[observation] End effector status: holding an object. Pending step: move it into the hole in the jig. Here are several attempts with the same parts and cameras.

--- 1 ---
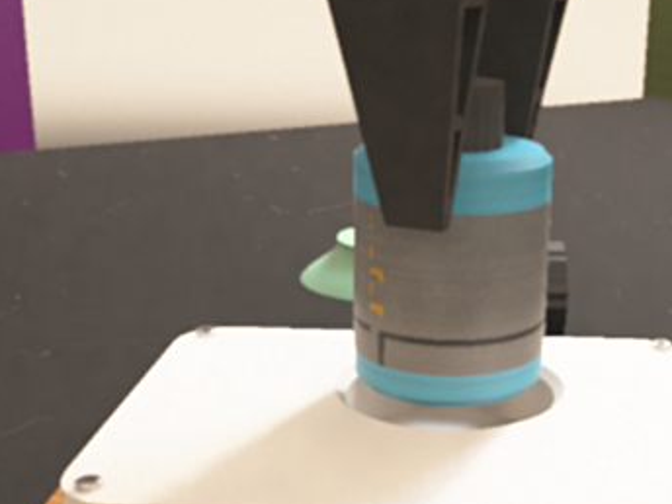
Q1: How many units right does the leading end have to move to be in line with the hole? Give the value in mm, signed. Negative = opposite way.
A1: 0.5

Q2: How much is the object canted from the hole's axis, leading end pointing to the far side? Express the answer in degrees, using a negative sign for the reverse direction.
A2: 0

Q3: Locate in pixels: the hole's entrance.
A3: (450, 383)

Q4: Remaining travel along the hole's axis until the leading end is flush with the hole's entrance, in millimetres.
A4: 2.2 mm

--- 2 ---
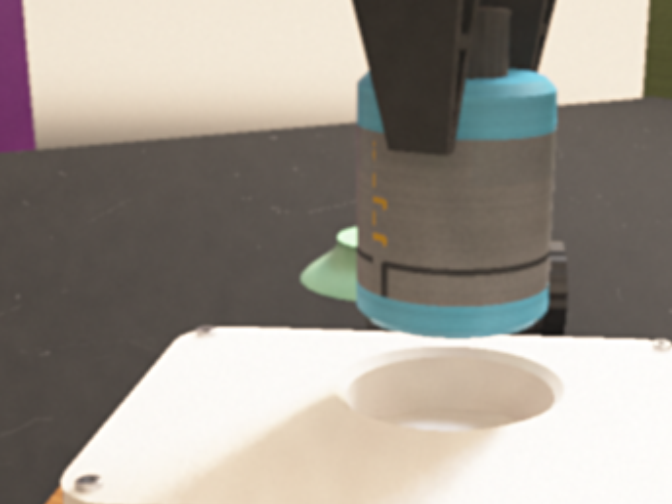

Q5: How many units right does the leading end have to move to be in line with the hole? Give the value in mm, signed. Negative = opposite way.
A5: 0.0

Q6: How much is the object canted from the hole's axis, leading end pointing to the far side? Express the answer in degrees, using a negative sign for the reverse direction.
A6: 0

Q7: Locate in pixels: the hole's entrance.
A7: (450, 383)

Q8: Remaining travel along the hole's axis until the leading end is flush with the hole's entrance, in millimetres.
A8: 15.3 mm

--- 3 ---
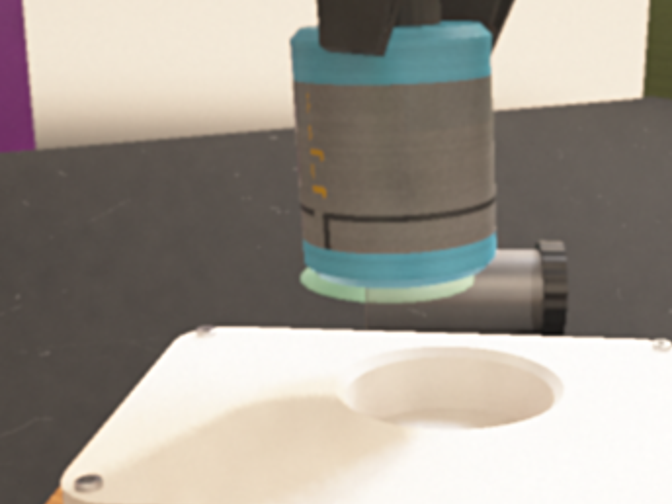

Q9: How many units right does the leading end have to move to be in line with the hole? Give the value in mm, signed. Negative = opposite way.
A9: 10.2

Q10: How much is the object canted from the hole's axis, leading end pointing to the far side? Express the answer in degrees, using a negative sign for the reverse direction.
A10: -1

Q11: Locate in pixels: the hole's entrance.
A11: (450, 383)

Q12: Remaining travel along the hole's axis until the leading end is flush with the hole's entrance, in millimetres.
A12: 23.6 mm

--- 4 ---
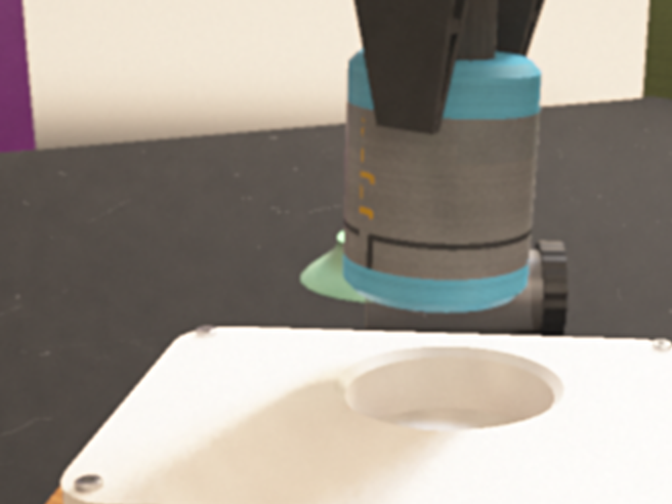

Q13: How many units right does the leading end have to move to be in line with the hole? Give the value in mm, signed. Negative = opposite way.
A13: 3.5

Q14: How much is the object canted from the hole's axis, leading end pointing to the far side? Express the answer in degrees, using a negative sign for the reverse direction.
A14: 1

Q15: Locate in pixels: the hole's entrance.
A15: (450, 383)

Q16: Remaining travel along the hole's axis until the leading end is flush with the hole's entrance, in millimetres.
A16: 18.0 mm

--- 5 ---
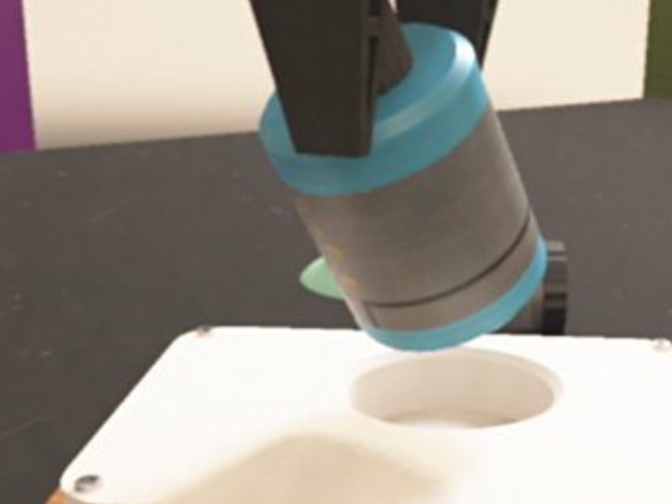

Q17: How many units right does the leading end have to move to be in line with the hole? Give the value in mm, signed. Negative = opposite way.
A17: -0.1

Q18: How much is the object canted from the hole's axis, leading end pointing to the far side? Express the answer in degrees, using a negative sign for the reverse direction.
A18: 23

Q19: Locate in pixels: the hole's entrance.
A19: (450, 383)

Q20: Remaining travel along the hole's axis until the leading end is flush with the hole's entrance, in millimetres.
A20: 22.9 mm

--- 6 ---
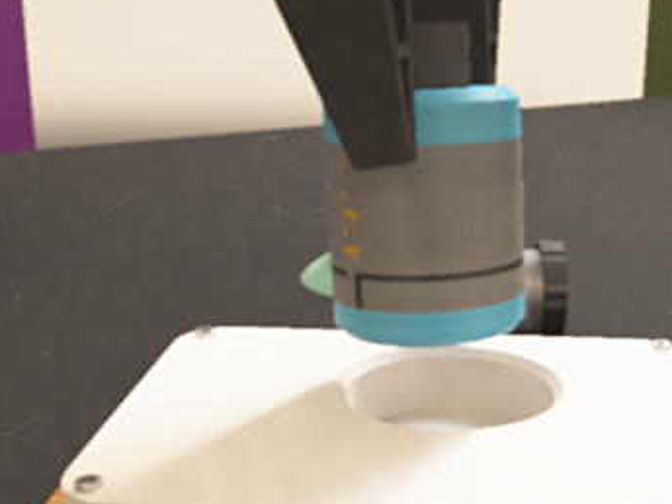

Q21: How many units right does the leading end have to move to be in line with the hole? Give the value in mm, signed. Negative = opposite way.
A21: 4.2

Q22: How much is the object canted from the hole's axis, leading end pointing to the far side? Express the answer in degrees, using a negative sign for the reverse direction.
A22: -5

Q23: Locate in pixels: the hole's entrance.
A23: (450, 383)

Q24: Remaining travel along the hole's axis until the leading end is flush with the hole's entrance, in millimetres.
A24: 12.1 mm

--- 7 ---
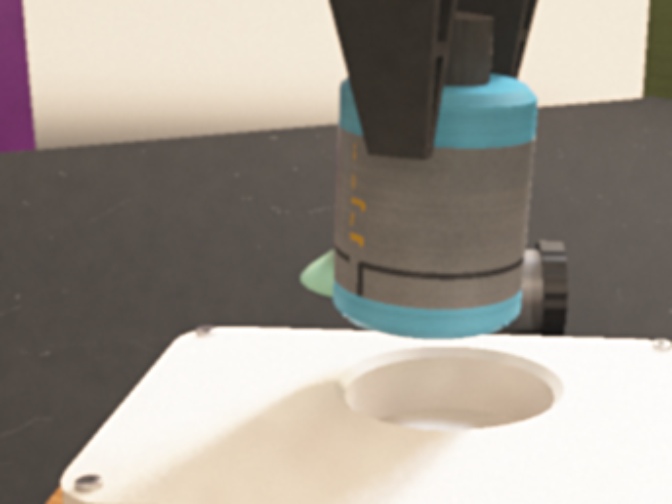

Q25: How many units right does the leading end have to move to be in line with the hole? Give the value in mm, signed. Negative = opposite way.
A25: 5.1

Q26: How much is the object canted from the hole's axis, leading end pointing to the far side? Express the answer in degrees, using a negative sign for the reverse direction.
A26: 2

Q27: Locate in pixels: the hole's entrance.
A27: (450, 383)

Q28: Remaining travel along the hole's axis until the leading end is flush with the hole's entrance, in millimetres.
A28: 14.0 mm

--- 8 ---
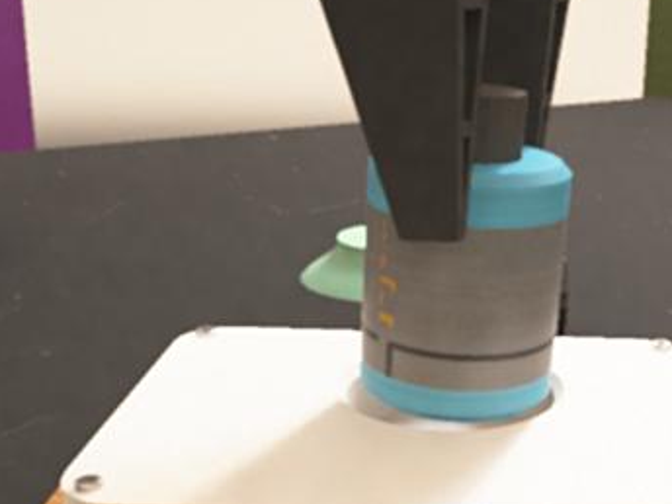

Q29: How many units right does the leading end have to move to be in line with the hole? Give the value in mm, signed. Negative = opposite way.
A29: -0.8

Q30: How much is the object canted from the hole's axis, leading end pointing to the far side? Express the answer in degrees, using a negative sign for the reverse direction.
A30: 1

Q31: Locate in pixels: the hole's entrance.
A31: (450, 383)

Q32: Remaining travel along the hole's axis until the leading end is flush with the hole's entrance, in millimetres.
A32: 1.4 mm
